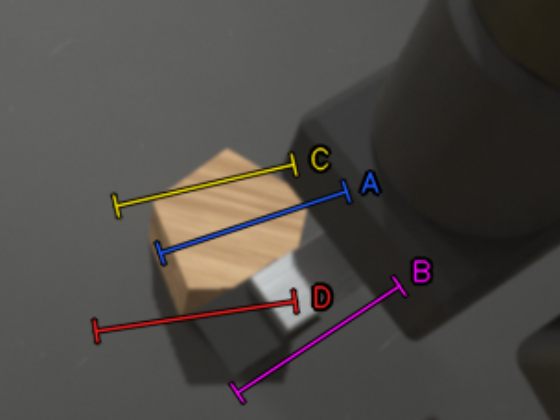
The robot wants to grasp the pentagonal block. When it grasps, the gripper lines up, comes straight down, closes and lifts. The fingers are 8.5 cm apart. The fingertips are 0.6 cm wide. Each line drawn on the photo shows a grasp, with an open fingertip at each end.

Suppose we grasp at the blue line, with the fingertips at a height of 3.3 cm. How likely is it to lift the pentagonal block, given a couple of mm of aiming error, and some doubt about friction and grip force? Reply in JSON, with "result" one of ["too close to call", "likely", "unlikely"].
{"result": "likely"}
